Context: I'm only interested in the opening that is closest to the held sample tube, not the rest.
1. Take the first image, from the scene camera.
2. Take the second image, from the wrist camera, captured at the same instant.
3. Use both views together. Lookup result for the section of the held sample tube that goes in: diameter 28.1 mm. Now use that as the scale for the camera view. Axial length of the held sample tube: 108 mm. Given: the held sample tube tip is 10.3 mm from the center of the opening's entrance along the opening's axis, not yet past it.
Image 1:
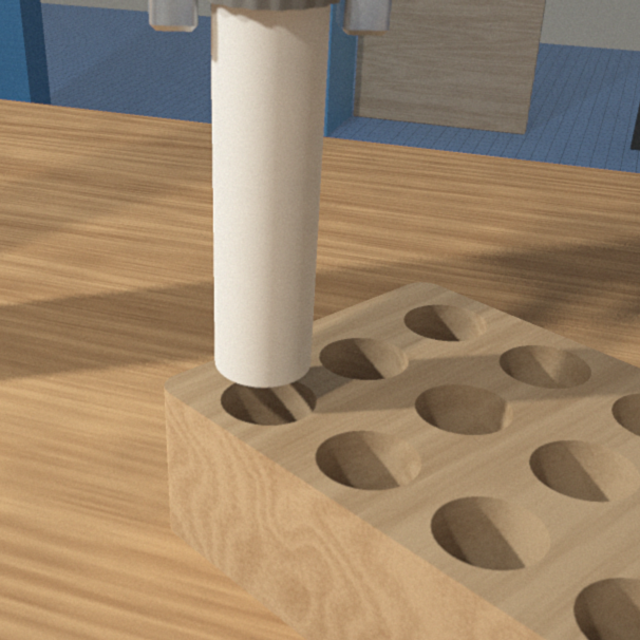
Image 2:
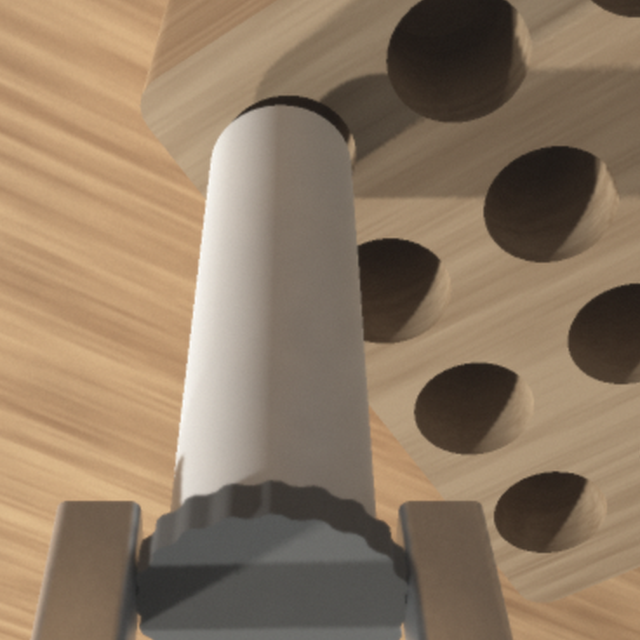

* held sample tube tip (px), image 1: (262, 363)
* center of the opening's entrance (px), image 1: (268, 399)
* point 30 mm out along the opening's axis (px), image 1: (270, 308)
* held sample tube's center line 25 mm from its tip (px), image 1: (264, 287)
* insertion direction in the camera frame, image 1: [-0.01, 0.86, 0.52]
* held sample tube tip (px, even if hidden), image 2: (281, 165)
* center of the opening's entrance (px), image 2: (288, 158)
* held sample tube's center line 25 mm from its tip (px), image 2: (279, 235)
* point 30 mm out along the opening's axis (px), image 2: (287, 230)
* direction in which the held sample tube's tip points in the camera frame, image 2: [0.03, -0.60, 0.80]
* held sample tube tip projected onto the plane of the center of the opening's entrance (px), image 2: (281, 142)
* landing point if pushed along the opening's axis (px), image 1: (262, 393)
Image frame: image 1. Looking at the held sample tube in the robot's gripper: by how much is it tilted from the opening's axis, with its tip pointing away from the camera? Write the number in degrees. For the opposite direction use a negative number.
3.8
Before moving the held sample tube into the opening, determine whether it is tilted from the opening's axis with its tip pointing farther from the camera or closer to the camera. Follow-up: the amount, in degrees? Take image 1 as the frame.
3.8 degrees farther
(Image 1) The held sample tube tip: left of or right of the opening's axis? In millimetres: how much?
1.9 mm left
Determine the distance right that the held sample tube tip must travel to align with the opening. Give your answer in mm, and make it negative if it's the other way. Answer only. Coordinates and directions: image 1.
1.9
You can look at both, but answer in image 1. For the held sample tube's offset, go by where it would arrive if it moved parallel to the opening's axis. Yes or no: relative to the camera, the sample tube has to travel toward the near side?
Yes
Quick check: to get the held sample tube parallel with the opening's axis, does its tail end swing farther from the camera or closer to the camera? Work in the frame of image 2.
closer
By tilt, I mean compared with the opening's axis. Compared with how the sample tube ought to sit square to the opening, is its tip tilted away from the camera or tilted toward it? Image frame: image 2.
Toward it
